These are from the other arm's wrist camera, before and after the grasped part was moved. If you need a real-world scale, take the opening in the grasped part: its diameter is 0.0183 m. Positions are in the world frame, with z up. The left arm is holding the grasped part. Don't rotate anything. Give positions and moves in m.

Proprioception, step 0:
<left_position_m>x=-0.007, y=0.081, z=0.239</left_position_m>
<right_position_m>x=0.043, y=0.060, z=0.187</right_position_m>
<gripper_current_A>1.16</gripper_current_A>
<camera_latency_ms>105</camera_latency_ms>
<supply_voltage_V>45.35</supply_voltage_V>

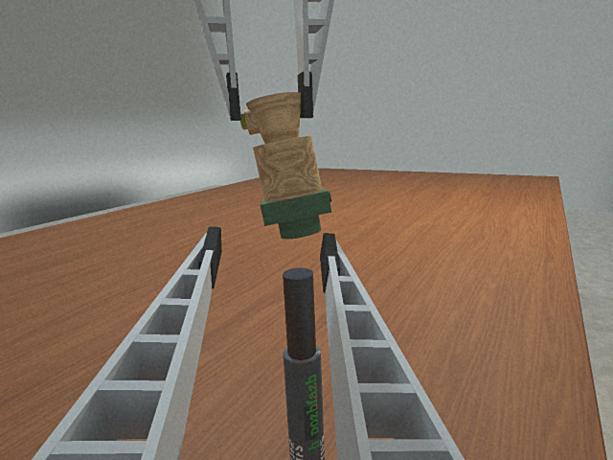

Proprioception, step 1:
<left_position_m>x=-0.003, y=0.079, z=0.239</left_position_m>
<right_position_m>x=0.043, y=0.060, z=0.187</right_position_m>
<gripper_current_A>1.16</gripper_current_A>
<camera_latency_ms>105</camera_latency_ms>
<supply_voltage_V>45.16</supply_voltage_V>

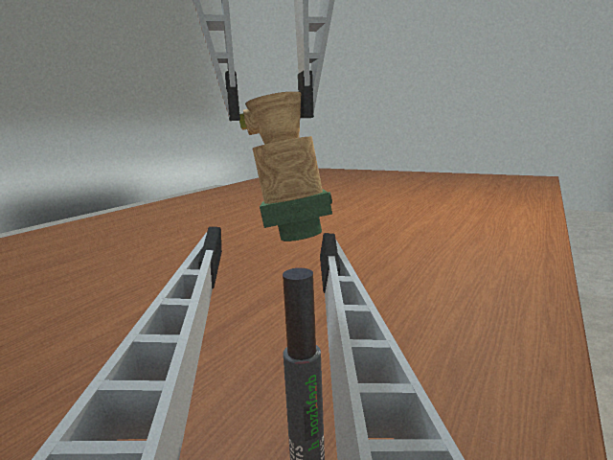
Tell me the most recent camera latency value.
105 ms
